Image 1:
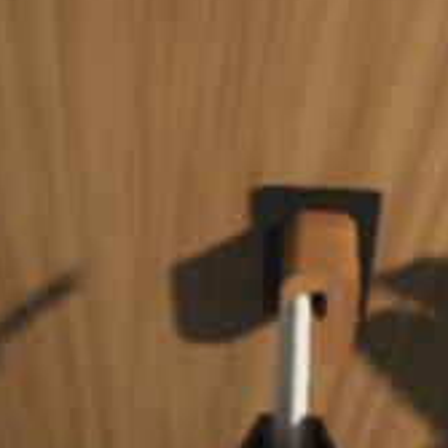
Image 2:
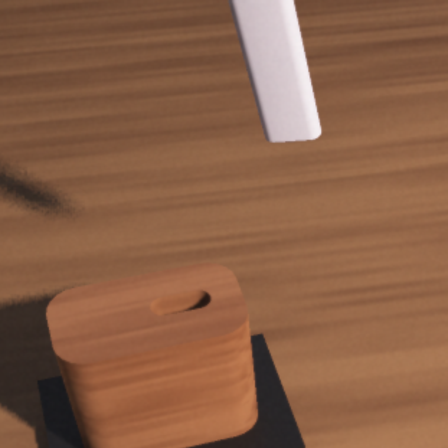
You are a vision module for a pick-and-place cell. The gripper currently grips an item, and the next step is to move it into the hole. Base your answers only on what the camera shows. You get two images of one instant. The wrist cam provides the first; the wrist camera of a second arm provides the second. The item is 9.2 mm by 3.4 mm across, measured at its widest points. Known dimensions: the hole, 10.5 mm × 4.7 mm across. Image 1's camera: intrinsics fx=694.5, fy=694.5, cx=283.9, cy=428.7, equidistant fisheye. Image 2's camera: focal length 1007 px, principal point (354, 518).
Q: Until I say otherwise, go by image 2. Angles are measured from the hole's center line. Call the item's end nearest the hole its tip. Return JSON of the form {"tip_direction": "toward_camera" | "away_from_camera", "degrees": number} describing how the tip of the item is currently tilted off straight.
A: {"tip_direction": "away_from_camera", "degrees": 2.0}
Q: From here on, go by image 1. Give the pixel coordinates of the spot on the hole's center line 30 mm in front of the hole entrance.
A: (316, 400)
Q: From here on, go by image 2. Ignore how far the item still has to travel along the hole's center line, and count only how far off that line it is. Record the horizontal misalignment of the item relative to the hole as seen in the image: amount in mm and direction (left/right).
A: 21.3 mm right
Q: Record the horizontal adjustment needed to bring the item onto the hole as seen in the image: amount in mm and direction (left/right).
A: 21.3 mm left
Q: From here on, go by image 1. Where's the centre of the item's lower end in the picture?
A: (293, 306)
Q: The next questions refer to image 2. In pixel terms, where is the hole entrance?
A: (180, 302)
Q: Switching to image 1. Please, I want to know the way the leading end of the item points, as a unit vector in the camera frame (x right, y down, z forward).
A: [0.04, -0.90, 0.43]
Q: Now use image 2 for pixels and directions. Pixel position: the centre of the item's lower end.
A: (293, 136)
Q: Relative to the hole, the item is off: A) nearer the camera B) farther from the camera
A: B
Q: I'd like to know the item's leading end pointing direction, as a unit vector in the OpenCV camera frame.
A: [0.16, 0.54, 0.83]
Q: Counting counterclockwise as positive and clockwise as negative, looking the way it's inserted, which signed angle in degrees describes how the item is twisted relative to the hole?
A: -24.1°
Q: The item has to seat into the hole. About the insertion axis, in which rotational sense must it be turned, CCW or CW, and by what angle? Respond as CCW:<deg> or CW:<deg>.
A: CCW:24.1
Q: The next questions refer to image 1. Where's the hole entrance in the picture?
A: (317, 306)
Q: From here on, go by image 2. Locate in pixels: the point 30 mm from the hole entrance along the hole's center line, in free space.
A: (154, 147)
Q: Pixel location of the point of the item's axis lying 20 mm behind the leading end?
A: (264, 18)
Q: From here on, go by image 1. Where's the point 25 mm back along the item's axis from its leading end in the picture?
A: (289, 415)
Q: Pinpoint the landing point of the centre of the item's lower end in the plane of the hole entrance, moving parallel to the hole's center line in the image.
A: (296, 234)
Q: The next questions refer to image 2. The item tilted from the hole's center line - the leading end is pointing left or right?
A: Right
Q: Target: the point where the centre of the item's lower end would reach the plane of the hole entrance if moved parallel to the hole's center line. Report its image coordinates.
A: (298, 256)
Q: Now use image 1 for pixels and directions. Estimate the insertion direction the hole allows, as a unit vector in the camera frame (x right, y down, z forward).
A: [0.04, -0.81, 0.59]
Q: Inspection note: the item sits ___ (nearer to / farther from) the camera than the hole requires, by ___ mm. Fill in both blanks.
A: Nearer to, 22.9 mm
